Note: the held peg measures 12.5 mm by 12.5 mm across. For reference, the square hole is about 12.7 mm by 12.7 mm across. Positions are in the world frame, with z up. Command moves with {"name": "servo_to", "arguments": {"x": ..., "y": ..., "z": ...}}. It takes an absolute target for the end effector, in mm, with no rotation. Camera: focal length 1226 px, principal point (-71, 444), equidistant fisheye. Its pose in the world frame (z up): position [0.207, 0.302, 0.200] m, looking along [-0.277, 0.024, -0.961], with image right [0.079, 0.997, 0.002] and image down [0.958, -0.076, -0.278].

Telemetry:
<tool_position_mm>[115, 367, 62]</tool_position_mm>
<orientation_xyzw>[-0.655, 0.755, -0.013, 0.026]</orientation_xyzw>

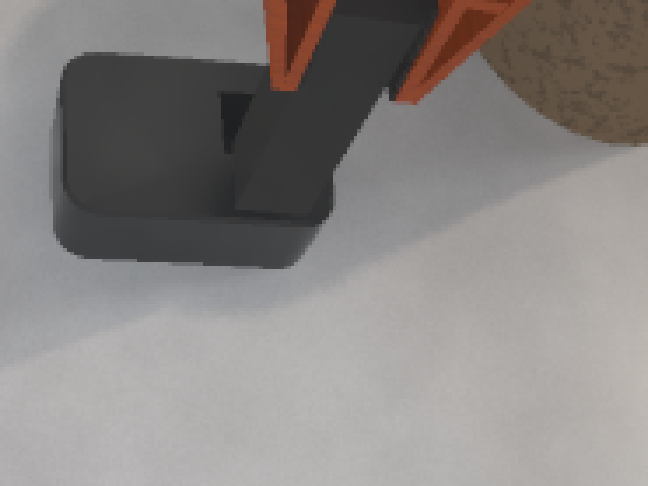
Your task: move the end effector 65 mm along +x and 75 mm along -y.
{"name": "servo_to", "arguments": {"x": 180, "y": 292, "z": 62}}

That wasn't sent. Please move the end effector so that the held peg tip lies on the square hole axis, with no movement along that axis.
{"name": "servo_to", "arguments": {"x": 102, "y": 368, "z": 62}}

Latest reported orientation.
[-0.655, 0.755, -0.013, 0.026]
